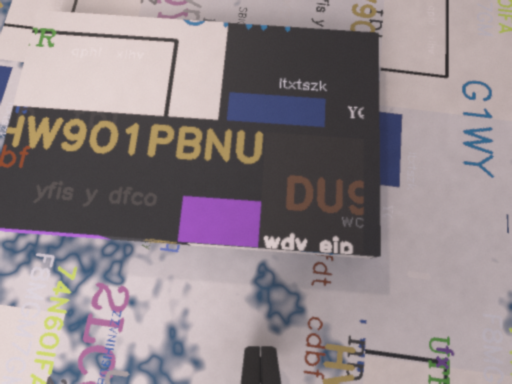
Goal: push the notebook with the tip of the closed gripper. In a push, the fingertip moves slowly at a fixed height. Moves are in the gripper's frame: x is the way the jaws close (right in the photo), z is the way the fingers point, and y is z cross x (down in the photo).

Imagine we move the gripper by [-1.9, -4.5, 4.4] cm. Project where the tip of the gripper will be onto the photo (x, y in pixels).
[207, 171]

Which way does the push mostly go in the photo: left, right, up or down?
up

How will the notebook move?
It slides along with almost no turn.
